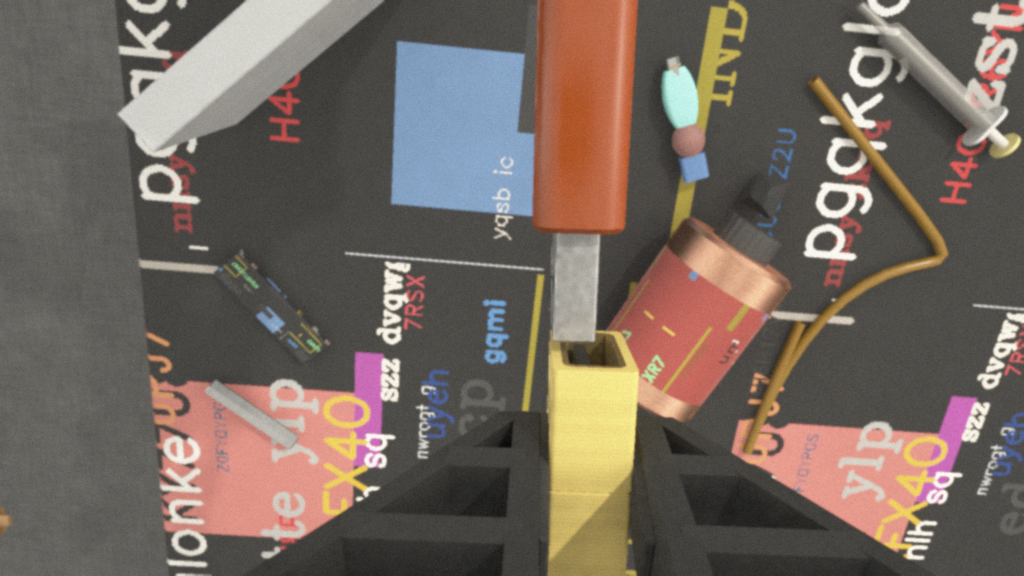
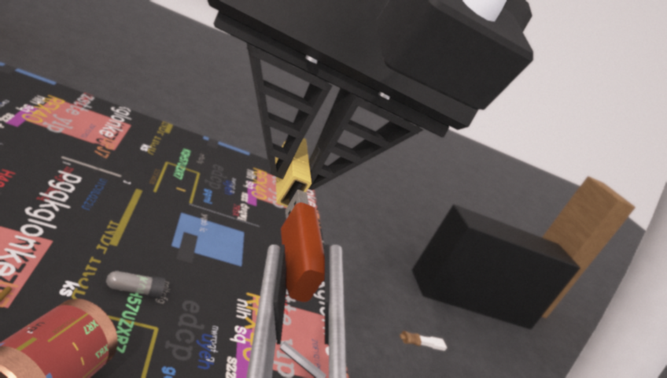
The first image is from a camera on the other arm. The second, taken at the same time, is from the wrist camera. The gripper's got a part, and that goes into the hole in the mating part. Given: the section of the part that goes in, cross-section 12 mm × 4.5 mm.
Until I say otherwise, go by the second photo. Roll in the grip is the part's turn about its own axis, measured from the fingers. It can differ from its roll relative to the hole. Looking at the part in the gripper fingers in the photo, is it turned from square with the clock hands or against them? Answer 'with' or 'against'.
with

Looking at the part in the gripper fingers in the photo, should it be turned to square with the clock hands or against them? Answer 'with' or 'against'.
against

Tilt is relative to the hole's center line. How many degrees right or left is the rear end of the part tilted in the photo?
2° right.

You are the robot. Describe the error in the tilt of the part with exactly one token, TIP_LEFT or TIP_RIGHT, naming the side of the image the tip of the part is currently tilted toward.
TIP_LEFT

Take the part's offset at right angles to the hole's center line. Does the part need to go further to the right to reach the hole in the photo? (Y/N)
N

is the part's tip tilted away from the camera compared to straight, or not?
yes

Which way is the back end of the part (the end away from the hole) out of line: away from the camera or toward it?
Toward it
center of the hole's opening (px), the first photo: x=590, y=348
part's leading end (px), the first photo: x=570, y=326
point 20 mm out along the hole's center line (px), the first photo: x=599, y=167
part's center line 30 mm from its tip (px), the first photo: x=581, y=50
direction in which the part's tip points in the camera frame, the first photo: [-0.02, 0.97, 0.24]
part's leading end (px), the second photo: x=296, y=201
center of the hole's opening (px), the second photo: x=293, y=193
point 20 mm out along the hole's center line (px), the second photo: x=296, y=224
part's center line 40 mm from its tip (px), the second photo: x=304, y=268
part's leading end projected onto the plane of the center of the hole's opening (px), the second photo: x=295, y=198
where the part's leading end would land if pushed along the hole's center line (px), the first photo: x=569, y=342

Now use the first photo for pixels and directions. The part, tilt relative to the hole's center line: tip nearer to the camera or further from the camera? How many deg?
further, 3°

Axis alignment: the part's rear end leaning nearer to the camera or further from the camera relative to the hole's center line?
nearer
